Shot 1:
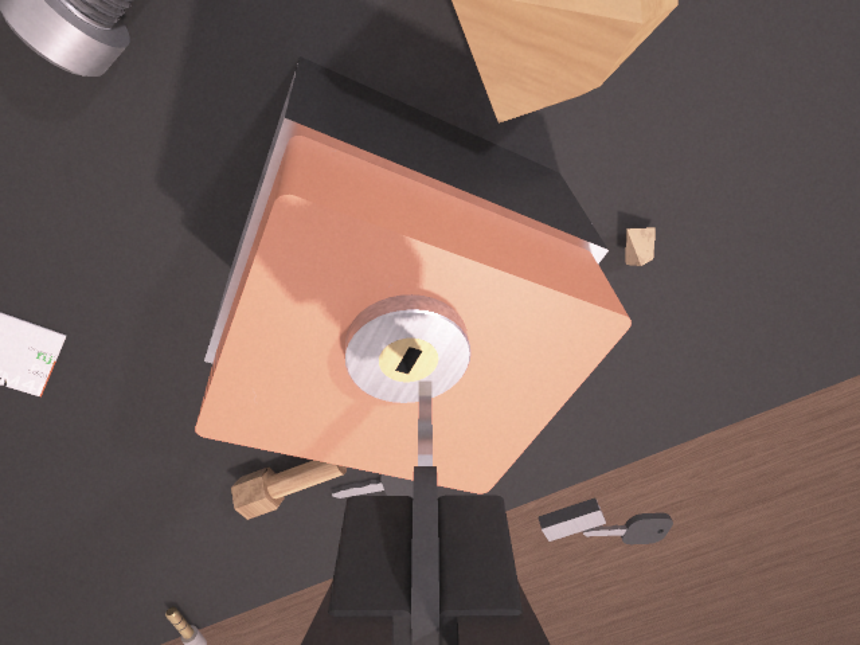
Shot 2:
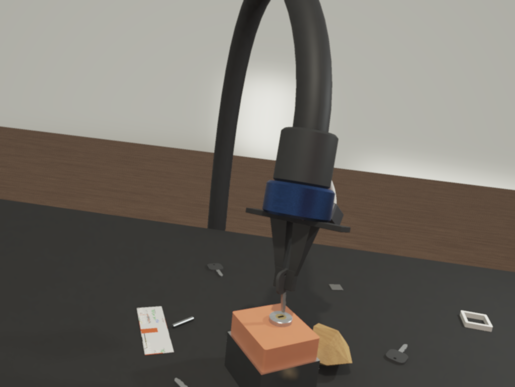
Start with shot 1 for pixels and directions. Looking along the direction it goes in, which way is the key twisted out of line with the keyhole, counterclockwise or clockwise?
It's twisted 26° counterclockwise out of line.
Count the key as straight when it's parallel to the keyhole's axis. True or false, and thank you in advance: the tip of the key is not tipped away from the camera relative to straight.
True
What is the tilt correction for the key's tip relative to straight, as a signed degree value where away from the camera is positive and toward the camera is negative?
+2°
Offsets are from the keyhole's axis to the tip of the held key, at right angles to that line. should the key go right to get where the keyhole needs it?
no
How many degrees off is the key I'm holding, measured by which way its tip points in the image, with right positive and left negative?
6°
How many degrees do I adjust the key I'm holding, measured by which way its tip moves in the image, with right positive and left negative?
-6°
